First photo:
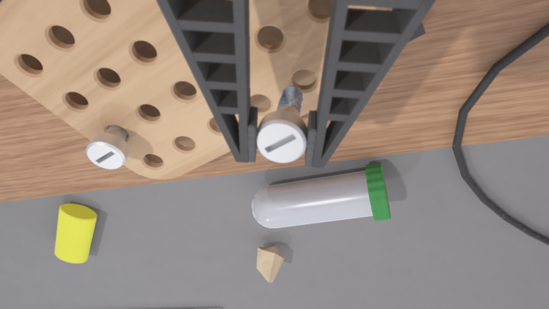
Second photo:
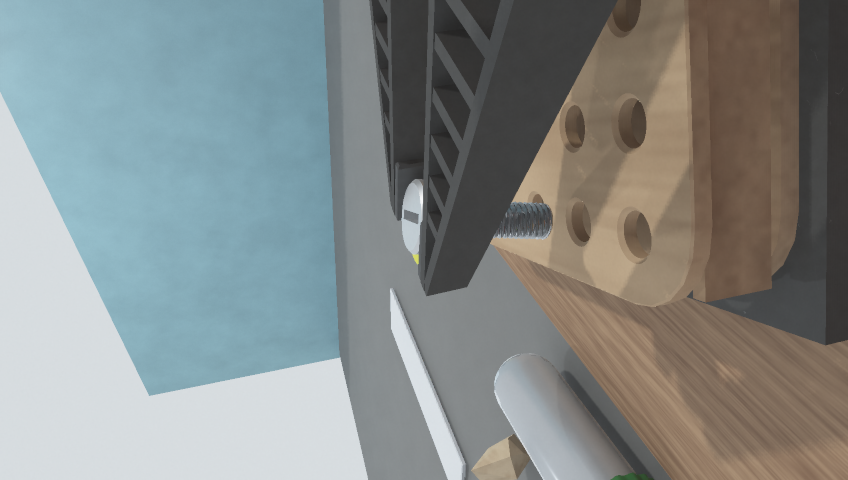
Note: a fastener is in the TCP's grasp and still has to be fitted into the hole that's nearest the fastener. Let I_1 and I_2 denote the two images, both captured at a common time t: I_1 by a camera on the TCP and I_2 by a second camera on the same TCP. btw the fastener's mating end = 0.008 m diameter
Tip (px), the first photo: (292, 95)
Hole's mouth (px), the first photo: (303, 81)
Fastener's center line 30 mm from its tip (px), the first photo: (280, 143)
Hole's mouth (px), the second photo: (577, 222)
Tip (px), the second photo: (544, 221)
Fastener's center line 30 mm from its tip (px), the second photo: (411, 216)
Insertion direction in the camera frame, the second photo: [0.96, -0.15, 0.24]
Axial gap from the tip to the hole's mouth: 5.7 mm
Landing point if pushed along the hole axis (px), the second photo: (568, 217)
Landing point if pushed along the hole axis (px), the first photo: (293, 85)
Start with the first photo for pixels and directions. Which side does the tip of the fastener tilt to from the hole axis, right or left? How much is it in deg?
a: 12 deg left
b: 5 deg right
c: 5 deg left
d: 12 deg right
b
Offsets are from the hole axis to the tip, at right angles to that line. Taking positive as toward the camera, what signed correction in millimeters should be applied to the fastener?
+2.0 mm
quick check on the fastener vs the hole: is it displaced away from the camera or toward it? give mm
away from the camera, 2.0 mm
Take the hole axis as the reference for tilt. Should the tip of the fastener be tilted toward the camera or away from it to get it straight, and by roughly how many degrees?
Toward the camera, 10°
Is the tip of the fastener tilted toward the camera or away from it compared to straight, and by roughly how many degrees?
Away from the camera, 10°
